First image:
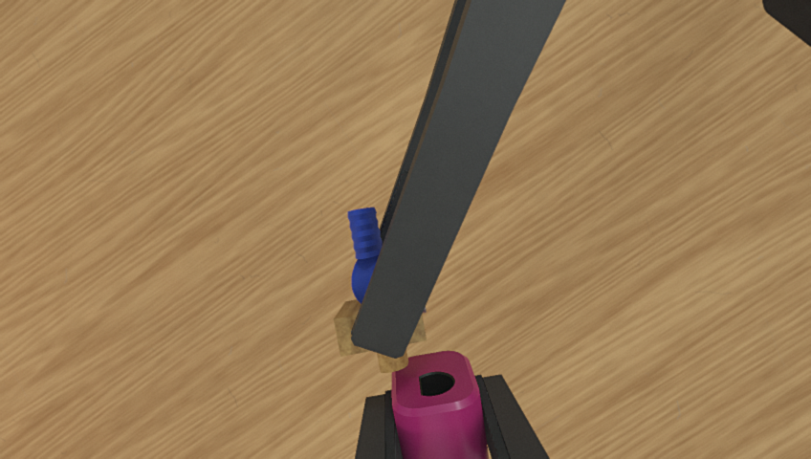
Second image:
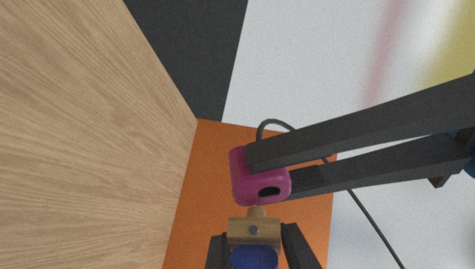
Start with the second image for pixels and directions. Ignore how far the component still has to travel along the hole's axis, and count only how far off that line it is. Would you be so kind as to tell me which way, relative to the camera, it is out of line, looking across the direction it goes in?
Away from the camera
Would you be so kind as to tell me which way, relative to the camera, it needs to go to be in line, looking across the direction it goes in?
Toward the camera
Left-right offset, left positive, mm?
8 mm
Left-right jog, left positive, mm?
-8 mm
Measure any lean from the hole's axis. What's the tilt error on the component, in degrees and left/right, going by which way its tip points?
11° right
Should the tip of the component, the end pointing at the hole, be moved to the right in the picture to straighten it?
No
